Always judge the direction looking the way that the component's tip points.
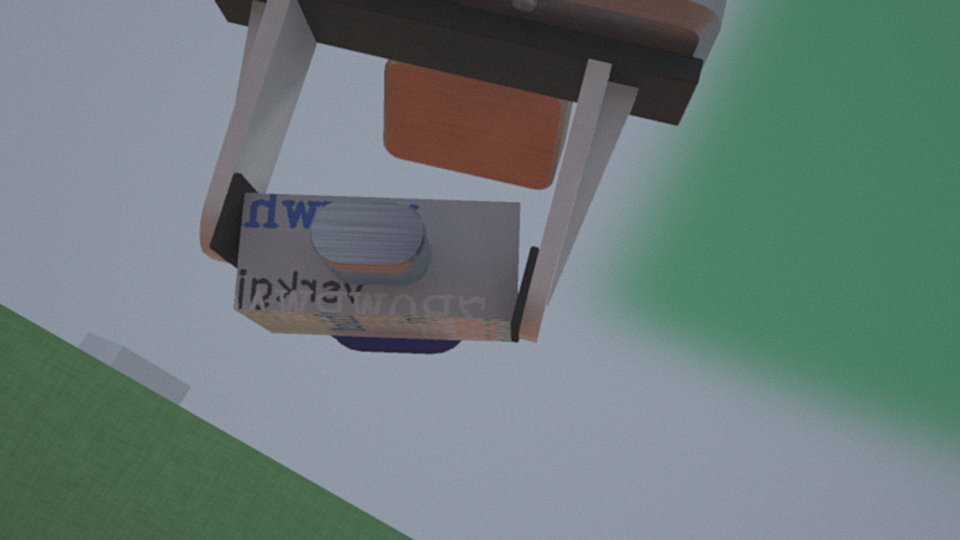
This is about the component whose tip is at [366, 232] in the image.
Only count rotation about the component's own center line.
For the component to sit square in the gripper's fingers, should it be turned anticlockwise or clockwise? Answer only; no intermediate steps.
anticlockwise
